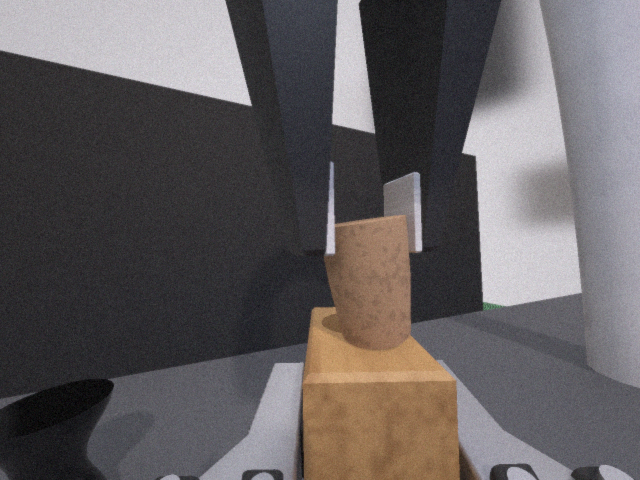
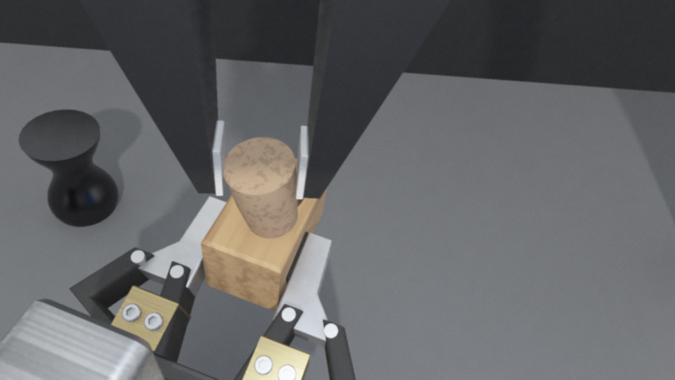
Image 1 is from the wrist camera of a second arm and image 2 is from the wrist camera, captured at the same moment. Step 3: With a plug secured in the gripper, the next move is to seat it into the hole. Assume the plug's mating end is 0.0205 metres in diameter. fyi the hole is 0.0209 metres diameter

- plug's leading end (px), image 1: (375, 329)
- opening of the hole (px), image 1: (354, 321)
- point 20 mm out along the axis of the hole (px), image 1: (352, 258)
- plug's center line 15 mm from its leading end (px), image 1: (367, 274)
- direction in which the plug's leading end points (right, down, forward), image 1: [0.15, 0.98, 0.09]
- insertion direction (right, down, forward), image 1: [0.02, 1.00, -0.03]
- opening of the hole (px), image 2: (276, 190)
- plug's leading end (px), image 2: (272, 216)
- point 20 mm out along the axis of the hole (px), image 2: (278, 153)
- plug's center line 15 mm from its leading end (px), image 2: (265, 191)
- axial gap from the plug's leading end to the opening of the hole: 1.9 mm
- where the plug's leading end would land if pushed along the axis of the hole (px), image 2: (272, 219)
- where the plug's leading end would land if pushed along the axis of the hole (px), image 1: (375, 337)

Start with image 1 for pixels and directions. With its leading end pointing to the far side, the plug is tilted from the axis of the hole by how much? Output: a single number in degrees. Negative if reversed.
8.2

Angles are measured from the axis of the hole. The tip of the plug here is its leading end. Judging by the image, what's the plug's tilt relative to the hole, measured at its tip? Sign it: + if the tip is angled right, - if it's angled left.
6.3°

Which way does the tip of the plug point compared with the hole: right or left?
Right

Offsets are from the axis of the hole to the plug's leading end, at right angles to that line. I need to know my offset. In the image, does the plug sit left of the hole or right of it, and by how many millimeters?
Right of it, 5.9 mm

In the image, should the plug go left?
Yes

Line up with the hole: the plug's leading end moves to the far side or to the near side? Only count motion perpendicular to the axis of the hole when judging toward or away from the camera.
far side

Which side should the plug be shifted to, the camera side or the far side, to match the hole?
The far side, 11.5 mm.

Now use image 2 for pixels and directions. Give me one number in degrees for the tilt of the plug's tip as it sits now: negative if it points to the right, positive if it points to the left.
-9.6°

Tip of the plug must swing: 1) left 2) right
1
